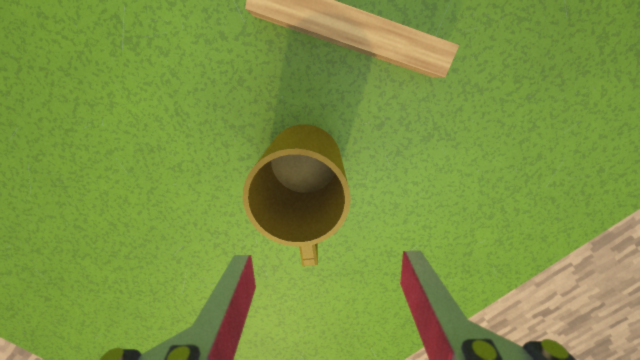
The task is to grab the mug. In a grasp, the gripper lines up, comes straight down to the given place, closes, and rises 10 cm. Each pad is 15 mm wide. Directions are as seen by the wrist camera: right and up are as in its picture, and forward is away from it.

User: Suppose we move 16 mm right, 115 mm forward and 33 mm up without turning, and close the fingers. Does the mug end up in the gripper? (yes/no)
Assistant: yes
